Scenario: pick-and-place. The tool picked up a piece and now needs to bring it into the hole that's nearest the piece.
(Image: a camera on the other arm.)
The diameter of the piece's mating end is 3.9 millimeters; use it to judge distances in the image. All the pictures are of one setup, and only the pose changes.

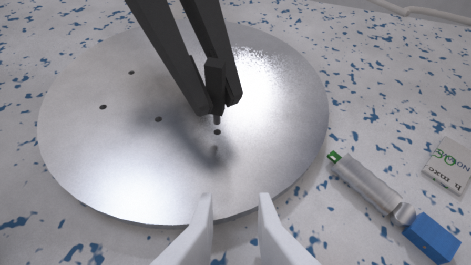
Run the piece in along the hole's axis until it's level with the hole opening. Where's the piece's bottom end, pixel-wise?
(217, 132)

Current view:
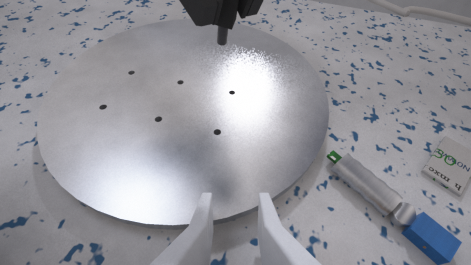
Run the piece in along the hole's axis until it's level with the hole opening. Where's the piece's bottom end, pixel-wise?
(222, 133)

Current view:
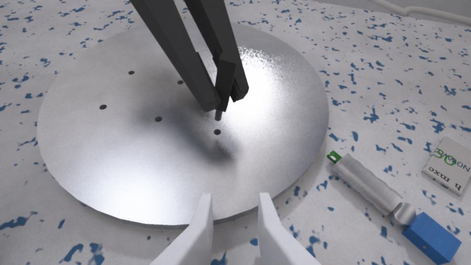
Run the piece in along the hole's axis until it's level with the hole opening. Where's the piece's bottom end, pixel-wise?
(218, 127)

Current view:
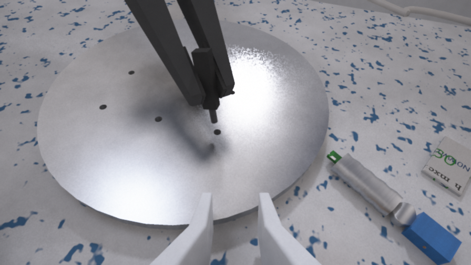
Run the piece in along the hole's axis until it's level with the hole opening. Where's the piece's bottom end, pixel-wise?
(214, 131)

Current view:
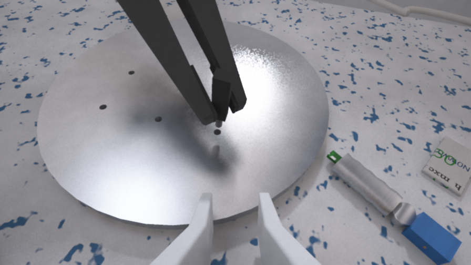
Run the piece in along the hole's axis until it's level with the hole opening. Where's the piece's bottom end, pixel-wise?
(218, 133)

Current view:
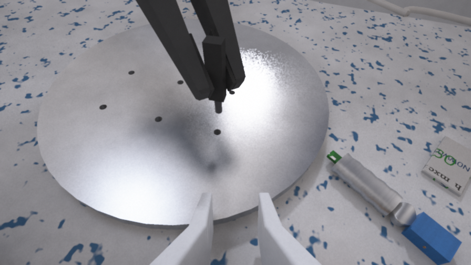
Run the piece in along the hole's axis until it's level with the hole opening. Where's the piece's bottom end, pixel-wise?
(219, 131)

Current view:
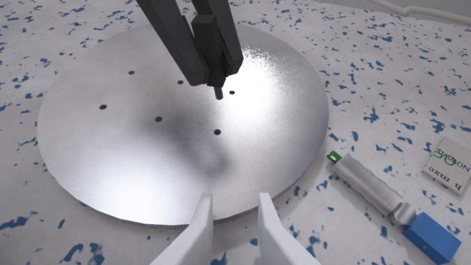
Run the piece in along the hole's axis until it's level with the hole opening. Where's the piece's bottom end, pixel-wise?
(220, 130)

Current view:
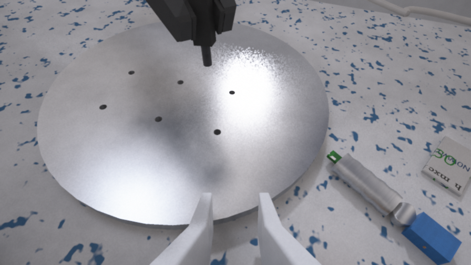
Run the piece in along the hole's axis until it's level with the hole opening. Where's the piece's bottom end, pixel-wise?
(211, 131)
